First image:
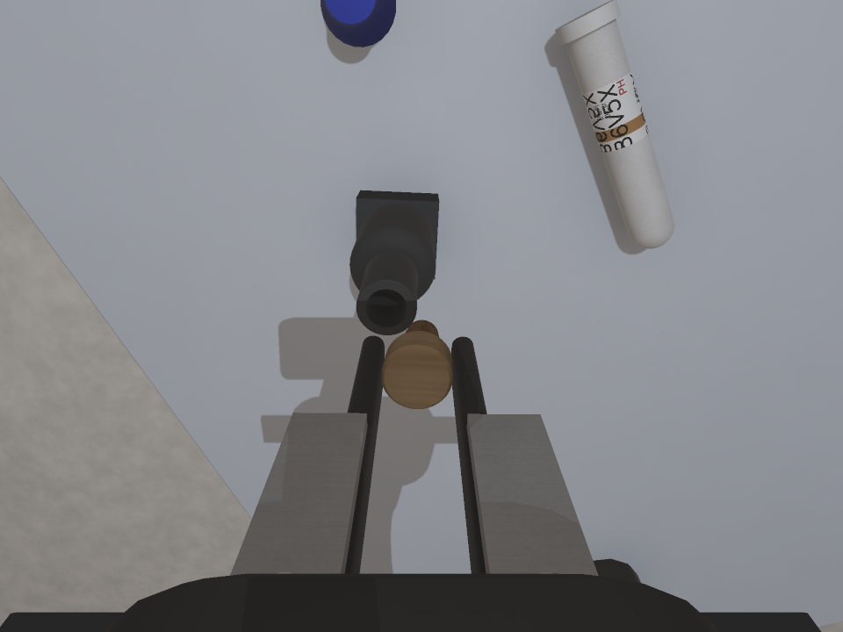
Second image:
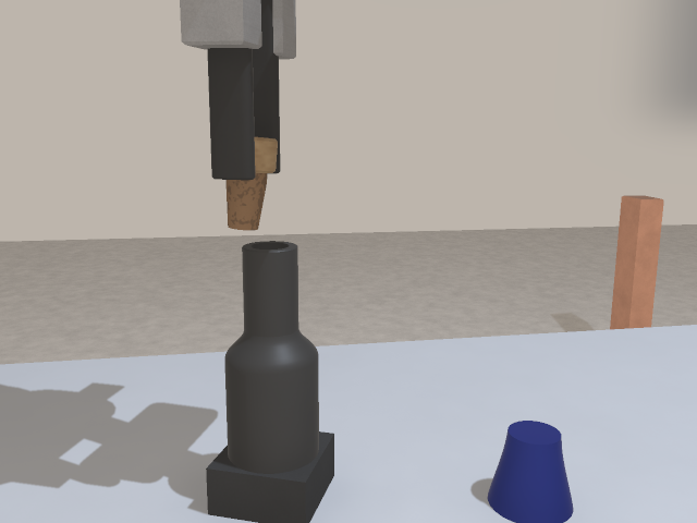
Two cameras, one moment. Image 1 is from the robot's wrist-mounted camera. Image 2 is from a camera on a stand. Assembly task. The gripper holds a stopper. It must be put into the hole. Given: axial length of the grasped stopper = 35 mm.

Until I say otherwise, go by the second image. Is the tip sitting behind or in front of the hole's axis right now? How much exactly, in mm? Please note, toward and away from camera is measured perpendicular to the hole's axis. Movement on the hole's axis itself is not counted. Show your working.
The second image: tip at [243, 227], hole at [270, 245]
The first image: tip at [422, 335], hole at [386, 308]
Let g be the gap along the axis, d the offset away from the second image's camera, and s the offset to the right in the second image
s ≈ -10.3 mm
In the second image it looks 7.1 mm out along the axis: 0.98 g + 0.19 d = 7.1
In the first image it looks 13.9 mm across the axis (right is positive): -0.87 d - 0.49 s = 13.9
Solving: g = 9.2 mm, d = -10.2 mm
Final answer: in front, 10.2 mm
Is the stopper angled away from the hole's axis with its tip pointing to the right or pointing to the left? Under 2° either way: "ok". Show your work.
Tip at [243, 227]
10 mm back along its center line: [244, 201]
If it were straight, that would be at [242, 201]
The difference has a component of 2.5 px to the right
At about 2.67 px/mm, that's 2.5 / 2.67 = 0.9 mm
Its tail end leans asin(0.9 / 10) = 5° that way, so its tip points to the left
Final answer: left
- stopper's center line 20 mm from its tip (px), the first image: [419, 358]
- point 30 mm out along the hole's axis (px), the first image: [380, 347]
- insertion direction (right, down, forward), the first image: [-0.01, -0.41, 0.91]
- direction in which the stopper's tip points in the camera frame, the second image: [-0.10, 0.98, 0.17]
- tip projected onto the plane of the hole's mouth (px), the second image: [243, 251]
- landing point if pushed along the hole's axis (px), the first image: [422, 323]
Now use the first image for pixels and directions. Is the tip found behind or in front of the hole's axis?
behind
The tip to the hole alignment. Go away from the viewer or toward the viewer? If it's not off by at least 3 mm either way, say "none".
toward
